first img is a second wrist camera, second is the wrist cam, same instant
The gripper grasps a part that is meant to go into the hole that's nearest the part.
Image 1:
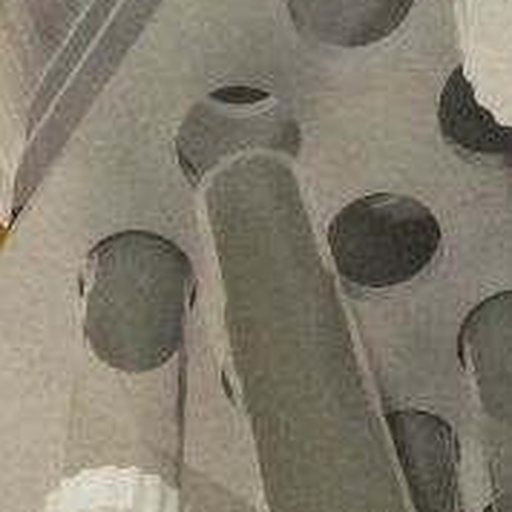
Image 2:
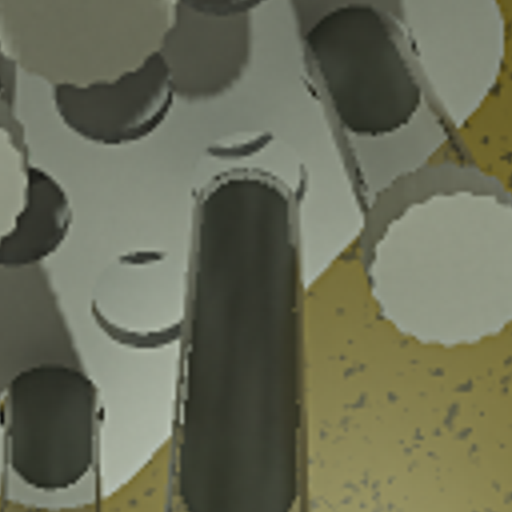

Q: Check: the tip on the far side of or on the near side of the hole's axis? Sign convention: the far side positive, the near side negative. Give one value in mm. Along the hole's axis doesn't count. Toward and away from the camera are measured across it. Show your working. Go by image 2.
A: Image 2: tip at [246, 213], hole at [249, 183]
Image 1: tip at [252, 198], hole at [239, 148]
Let g be the gap along the axis, d the offset away from image 2's camera, and s the offset to the right in image 2
s ≈ -1.3 mm
In image 2 it looks 3.7 mm out along the axis: 0.42 g + 0.91 d + 0.01 s = 3.7
In image 1 it looks 5.5 mm out along the axis: 0.41 g - 0.88 d + 0.24 s = 5.5
Solving: g = 11.5 mm, d = -1.2 mm
Answer: -1.2

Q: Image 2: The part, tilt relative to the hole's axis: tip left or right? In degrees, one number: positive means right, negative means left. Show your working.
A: Tip at [246, 213]
50 mm back along its center line: [240, 428]
If it were straight, that would be at [293, 423]
The difference has a component of 53.2 px left
At about 9.81 px/mm, that's 53.2 / 9.81 = 5.4 mm
Its tail end leans asin(5.4 / 50) = 6° that way, so its tip points right
Answer: 6
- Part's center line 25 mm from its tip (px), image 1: [279, 301]
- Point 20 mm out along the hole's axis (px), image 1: [239, 226]
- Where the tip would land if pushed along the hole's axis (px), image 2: [238, 177]
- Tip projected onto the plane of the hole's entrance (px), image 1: [252, 155]

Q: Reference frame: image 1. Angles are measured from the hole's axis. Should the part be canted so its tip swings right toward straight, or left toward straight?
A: Right

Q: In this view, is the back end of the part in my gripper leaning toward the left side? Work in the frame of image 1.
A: No
